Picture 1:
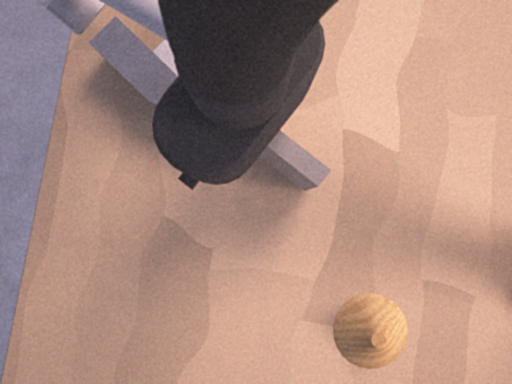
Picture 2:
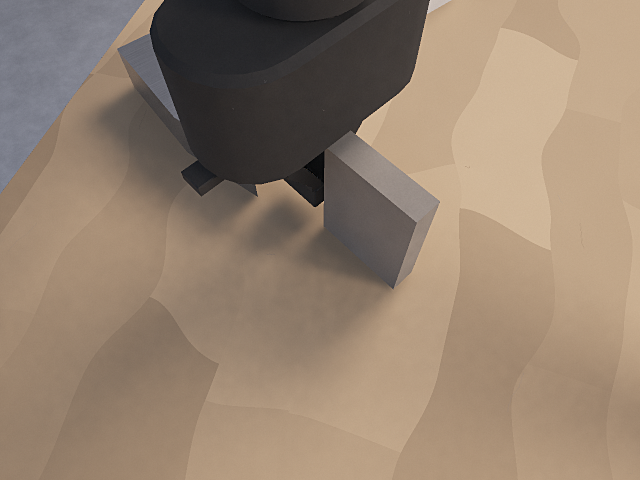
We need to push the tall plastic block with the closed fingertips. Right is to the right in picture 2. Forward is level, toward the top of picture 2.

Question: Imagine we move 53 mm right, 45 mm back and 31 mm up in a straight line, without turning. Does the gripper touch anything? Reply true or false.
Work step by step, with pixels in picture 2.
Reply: Path of the gripper's tip: (309, 185) to (421, 229)
Height above the table: 13 mm to 43 mm
After 7 mm, a finger hits the tall plastic block at (325, 210).
Answer: true
